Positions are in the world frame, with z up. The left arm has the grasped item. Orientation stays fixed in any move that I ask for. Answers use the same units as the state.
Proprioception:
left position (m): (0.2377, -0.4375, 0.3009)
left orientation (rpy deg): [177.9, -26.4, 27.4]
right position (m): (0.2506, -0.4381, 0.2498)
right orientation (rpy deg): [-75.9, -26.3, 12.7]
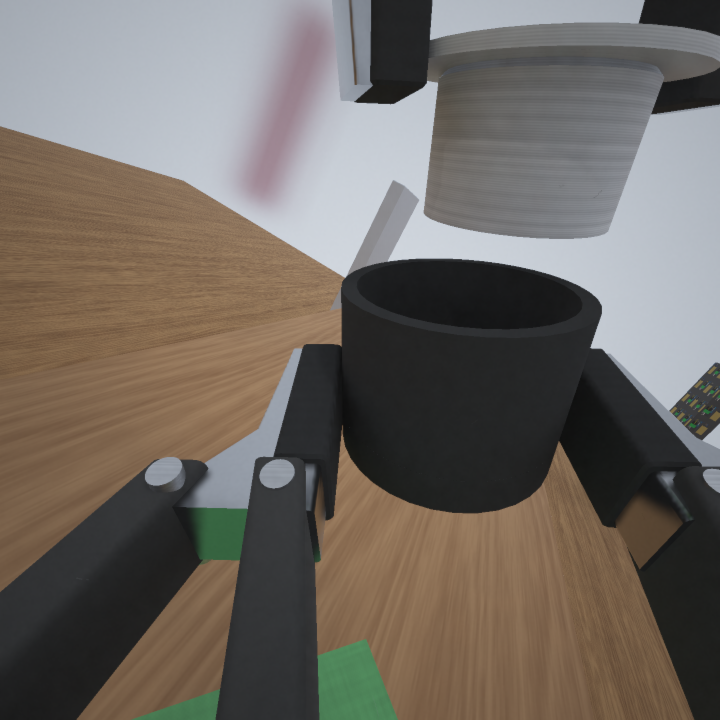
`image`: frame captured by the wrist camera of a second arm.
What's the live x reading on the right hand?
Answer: 0.2506
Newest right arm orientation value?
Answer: [-75.9, -26.3, 12.7]
